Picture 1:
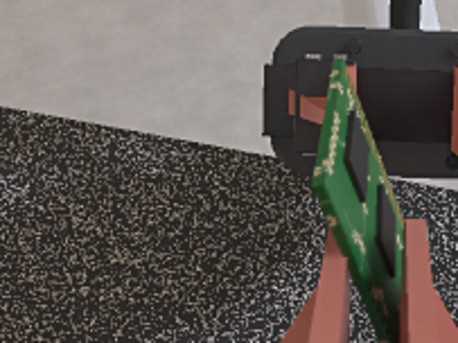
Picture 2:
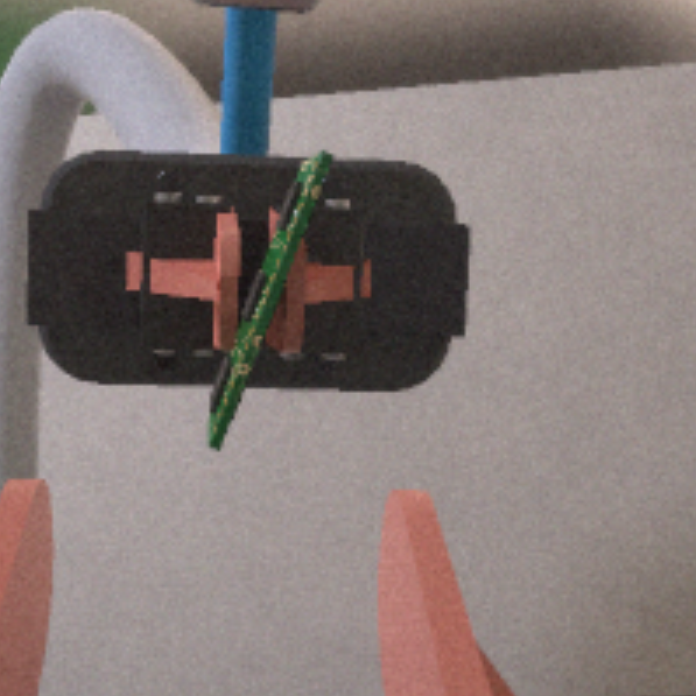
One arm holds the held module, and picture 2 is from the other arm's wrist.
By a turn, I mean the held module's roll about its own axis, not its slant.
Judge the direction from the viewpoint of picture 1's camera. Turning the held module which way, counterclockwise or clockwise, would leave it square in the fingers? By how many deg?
19 degrees clockwise

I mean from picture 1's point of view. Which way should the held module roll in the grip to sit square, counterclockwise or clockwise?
clockwise
